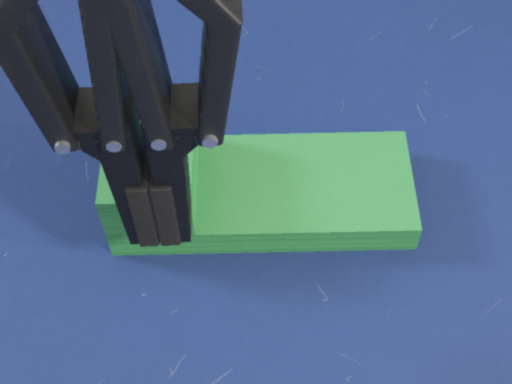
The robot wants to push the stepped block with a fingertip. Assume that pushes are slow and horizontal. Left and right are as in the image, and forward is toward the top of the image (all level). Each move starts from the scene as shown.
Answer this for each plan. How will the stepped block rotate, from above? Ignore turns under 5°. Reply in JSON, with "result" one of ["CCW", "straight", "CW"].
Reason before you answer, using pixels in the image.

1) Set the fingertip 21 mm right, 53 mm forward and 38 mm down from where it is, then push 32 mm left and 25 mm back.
Center of mass: [229, 184]
Path: [226, 169] to [151, 217]
Looking along the push, its line passes 1 mm right of the center of mass.
That leaves almost no lever to turn it.
Answer: {"result": "straight"}

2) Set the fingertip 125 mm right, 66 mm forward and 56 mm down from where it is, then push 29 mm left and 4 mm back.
Center of mass: [229, 184]
Path: [443, 170] to [384, 177]
Looking along the push, its line passes 2 mm left of the center of mass.
That leaves almost no lever to turn it.
Answer: {"result": "straight"}

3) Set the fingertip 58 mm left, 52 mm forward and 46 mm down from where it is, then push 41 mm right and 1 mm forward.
Center of mass: [229, 184]
Path: [56, 182] to [146, 181]
Looking along the push, its line passes 1 mm left of the center of mass.
That leaves almost no lever to turn it.
Answer: {"result": "straight"}

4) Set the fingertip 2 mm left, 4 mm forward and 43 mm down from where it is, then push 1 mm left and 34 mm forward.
Center of mass: [229, 184]
Path: [169, 270] to [173, 203]
Looking along the push, its line passes 25 mm left of the center of mass.
Pushing on the left turns it clockwise.
Answer: {"result": "CW"}

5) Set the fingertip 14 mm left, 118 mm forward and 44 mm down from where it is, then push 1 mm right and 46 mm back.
Center of mass: [229, 184]
Path: [162, 76] to [156, 146]
Looking along the push, its line passes 34 mm right of the center of mass.
Pushing on the right turns it counterclockwise.
Answer: {"result": "CCW"}

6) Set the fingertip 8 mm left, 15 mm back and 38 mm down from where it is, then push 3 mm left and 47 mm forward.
Center of mass: [229, 184]
Path: [150, 304] to [153, 208]
Looking along the push, its line passes 33 mm left of the center of mass.
Pushing on the left turns it clockwise.
Answer: {"result": "CW"}
